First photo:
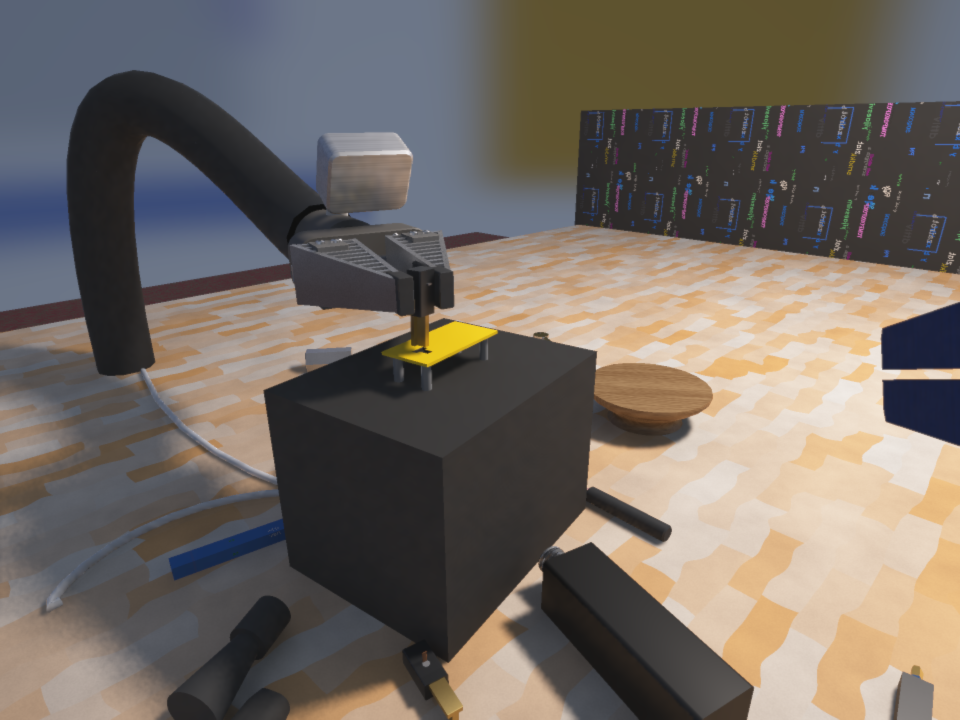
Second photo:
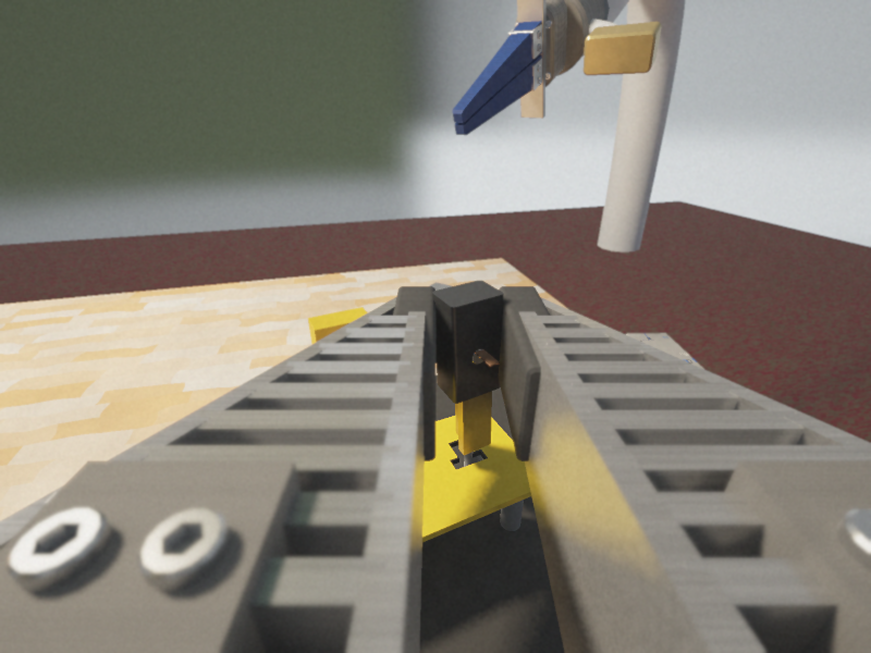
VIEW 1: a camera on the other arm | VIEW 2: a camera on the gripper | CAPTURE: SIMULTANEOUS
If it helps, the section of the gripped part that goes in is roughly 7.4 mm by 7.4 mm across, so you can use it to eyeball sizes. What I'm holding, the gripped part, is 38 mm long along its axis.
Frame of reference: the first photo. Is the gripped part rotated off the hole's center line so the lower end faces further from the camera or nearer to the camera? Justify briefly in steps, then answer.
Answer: If it were straight, the gripped part would be seen about 70° from end-on
It's seen about 72° from end-on
Its tail end leans 72 - 70 = 2° further from the camera, so its lower end points nearer to the camera
=> Nearer
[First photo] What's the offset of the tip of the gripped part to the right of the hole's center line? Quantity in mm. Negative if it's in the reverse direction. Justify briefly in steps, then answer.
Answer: Lower end at (421, 345), hole at (423, 350)
Gap along the axis ≈ 3.4 mm
Pushed straight in, it lands at (421, 351)
Its miss has a component of 2.1 px to the left
Scale that way ≈ 2.0 px/mm
Offset = 2.1 / 2.0 = 1.0 mm
=> -1.0
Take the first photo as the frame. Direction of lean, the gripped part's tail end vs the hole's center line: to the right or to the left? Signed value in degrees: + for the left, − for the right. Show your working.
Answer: Lower end at (421, 345)
30 mm back along its center line: (420, 286)
If it were straight, that would be at (419, 286)
The difference has a component of 2.0 px to the right
At about 2.09 px/mm, that's 2.0 / 2.09 = 1.0 mm
Its tail end leans asin(1.0 / 30) = 2° that way, so its lower end points to the left
=> -2
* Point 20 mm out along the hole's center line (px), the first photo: (422, 312)
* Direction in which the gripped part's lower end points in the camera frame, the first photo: [-0.02, 0.94, 0.33]
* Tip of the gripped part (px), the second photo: (469, 440)
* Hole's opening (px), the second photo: (463, 451)
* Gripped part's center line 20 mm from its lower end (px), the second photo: (468, 371)
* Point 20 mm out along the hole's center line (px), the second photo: (466, 383)
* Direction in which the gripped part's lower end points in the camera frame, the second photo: [0.05, 0.88, 0.48]
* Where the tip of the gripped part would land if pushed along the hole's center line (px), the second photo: (468, 451)
